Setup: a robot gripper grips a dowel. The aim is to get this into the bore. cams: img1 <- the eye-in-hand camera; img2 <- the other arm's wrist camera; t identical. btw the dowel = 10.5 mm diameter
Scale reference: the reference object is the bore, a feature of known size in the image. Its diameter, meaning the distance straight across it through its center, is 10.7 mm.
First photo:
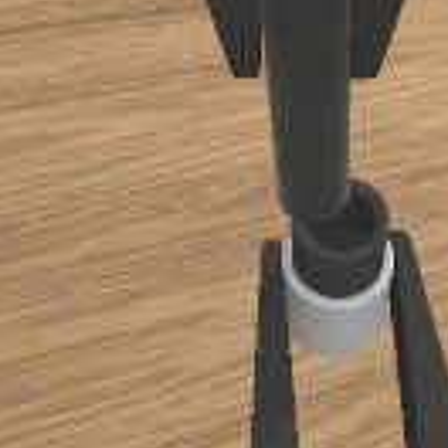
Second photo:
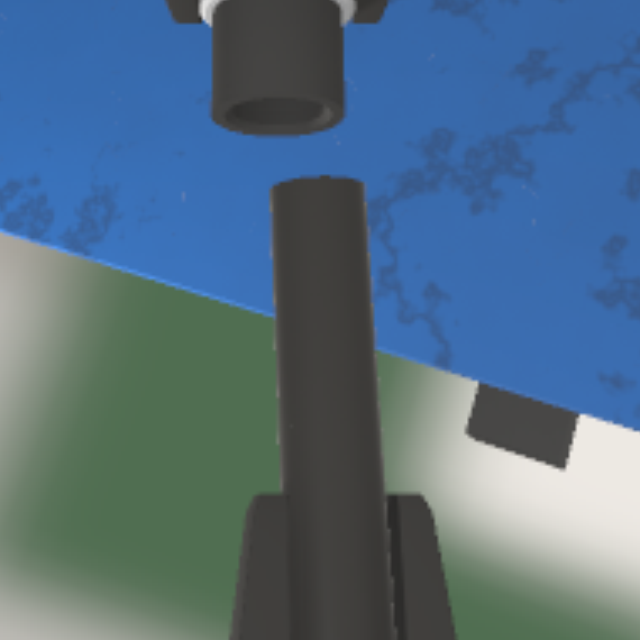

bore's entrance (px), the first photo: x=340, y=218
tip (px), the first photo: x=313, y=192
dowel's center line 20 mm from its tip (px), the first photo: x=310, y=111
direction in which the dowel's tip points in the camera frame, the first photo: [0.02, 0.54, 0.84]
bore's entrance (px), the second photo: x=278, y=116
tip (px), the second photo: x=317, y=188
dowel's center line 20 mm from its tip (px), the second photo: x=327, y=375
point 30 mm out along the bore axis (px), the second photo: x=280, y=390
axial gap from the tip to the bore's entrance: 9 mm
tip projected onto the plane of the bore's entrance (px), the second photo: x=315, y=115
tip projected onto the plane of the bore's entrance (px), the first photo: x=312, y=221

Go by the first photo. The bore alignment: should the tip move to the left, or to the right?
right

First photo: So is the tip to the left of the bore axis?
yes
